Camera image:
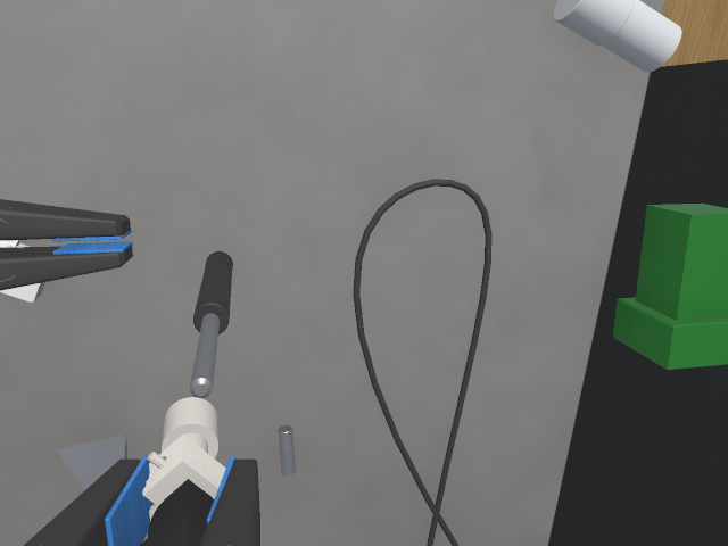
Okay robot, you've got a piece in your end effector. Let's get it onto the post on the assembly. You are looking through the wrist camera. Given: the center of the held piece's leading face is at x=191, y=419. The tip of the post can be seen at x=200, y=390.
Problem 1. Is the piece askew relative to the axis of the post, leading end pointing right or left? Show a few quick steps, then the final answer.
Leading end at x=191, y=419
30 mm back along its center line: x=189, y=486
If it were straight, that would be at x=180, y=481
The difference has a component of 8.8 px right
At about 4.41 px/mm, that's 8.8 / 4.41 = 2.0 mm
Its back end leans asin(2.0 / 30) = 4° that way, so its leading end points left
Final answer: left
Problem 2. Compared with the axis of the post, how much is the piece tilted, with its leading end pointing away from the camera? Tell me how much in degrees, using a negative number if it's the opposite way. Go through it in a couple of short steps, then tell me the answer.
If it were straight, the piece would be seen about 28° from end-on
It's seen about 31° from end-on
Its back end leans 31 - 28 = 3° away from the camera, so its leading end points towards the camera
Final answer: -3
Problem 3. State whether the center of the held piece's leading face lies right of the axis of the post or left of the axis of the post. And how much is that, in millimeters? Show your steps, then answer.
Leading end at x=191, y=419, post at x=200, y=390
Gap along the axis ≈ 16.7 mm
Pushed straight on, it lands at x=195, y=393
Its miss has a component of 4.8 px left
Scale that way ≈ 3.35 px/mm
Offset = 4.8 / 3.35 = 1.4 mm
Final answer: left, 1.4 mm
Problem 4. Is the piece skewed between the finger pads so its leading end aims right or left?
left
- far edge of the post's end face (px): x=199, y=396
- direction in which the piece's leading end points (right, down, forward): [-0.25, -0.30, 0.92]
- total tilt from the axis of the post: 5°
